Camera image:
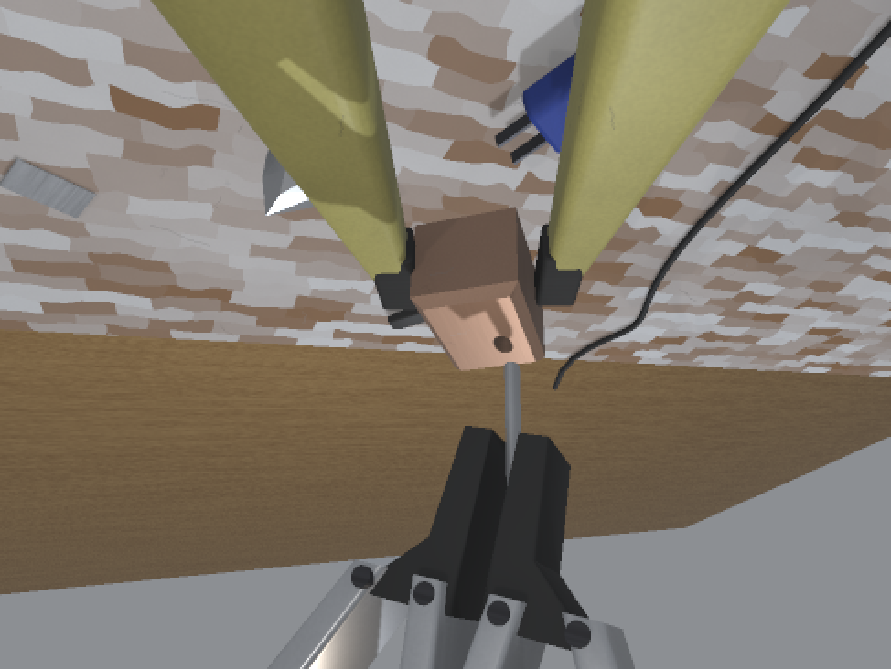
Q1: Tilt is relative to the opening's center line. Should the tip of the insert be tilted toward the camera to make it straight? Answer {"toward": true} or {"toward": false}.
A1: {"toward": false}

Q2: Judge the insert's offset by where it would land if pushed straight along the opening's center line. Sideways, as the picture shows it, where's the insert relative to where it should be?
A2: Too far right
